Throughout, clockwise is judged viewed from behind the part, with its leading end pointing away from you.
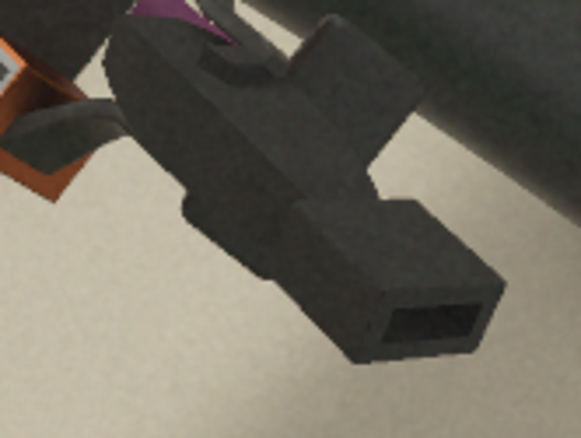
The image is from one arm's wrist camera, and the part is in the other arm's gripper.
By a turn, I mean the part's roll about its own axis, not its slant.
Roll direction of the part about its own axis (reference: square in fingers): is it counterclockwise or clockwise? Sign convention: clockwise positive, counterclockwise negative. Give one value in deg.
27
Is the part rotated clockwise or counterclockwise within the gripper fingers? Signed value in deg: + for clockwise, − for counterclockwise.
27
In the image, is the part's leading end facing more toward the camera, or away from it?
Toward
